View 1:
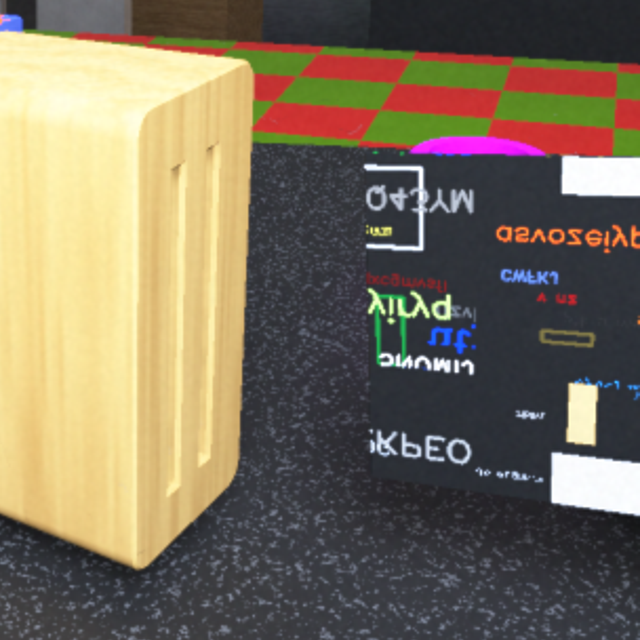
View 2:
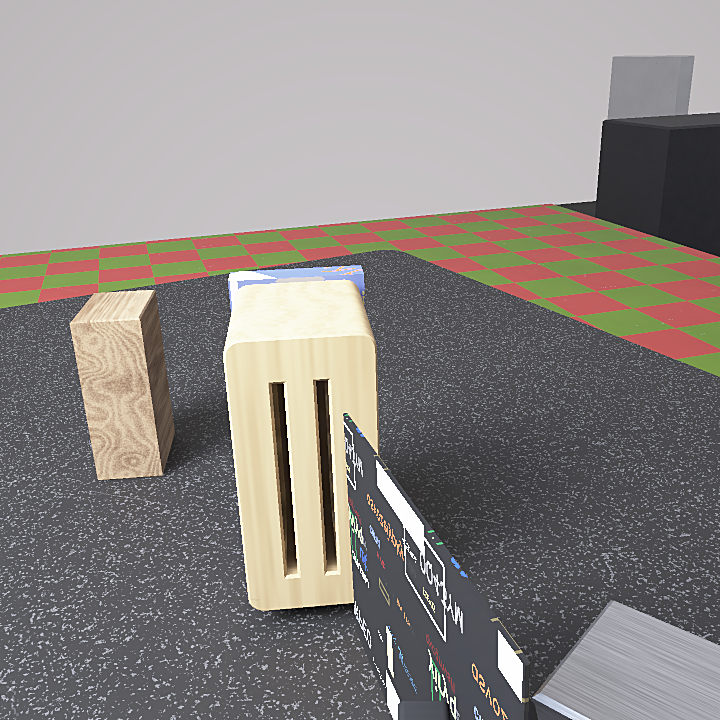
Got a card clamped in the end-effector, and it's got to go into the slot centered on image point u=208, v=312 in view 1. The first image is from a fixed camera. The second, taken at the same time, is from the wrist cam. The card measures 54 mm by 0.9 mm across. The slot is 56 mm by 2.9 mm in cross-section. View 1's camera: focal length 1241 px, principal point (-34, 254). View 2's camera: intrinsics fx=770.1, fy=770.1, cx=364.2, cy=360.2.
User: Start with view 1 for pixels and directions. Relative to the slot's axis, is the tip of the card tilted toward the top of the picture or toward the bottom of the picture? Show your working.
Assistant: Tip at (368, 321)
30 mm back along its center line: (585, 339)
If it were straight, that would be at (577, 372)
The difference has a component of 34.4 px toward the top of the picture
At about 7.12 px/mm, that's 34.4 / 7.12 = 4.8 mm
Its back end leans asin(4.8 / 30) = 9° that way, so its tip points toward the bottom of the picture
Answer: Down
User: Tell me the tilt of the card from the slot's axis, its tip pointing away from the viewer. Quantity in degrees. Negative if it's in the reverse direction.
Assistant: -6
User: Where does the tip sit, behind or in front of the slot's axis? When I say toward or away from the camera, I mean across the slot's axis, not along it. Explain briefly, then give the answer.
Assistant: View 1: tip at (368, 321), slot at (208, 312)
View 2: tip at (351, 525), slot at (327, 482)
Let g be the gap along the axis, d the offset away from view 1's camera, and s the offset downward in view 1
s ≈ -4.7 mm
In view 1 it looks 23.5 mm out along the axis: 0.91 g + 0.42 d + 0.01 s = 23.5
In view 2 it looks 4.3 mm across the axis (right is positive): 0.87 d - 0.5 s = 4.3
Solving: g = 24.8 mm, d = 2.2 mm
Answer: Behind
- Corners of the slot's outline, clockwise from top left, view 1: (208, 152), (217, 147), (208, 455), (200, 463)
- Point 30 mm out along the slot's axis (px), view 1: (388, 359)
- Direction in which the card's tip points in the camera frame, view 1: [-0.87, -0.06, 0.49]
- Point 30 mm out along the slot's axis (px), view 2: (334, 552)
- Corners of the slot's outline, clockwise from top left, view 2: (316, 382), (328, 381), (337, 572), (327, 573)
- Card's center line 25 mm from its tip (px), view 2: (382, 584)
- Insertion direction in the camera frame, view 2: [-0.10, -0.37, 0.93]
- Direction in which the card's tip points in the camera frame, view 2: [-0.26, -0.26, 0.93]
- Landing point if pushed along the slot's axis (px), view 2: (343, 470)
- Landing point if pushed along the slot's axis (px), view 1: (221, 286)
